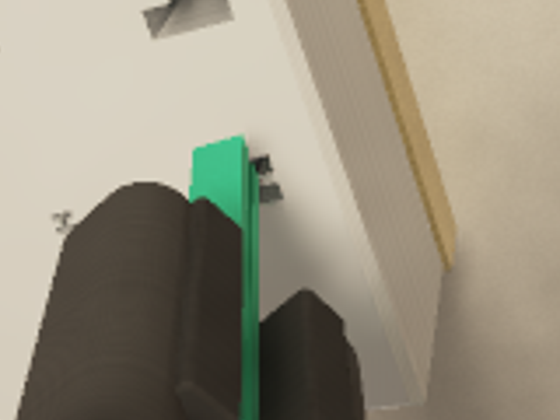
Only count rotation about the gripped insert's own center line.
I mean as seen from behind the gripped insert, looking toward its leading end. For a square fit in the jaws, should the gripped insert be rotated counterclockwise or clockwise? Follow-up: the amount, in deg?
counterclockwise, 26.3°
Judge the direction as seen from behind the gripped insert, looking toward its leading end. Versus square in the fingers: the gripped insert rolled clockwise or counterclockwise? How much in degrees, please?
clockwise, 26.3°
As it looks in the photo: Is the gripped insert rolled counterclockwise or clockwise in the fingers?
clockwise
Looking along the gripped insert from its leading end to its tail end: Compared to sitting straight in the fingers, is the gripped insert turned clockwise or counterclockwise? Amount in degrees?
counterclockwise, 26.3°
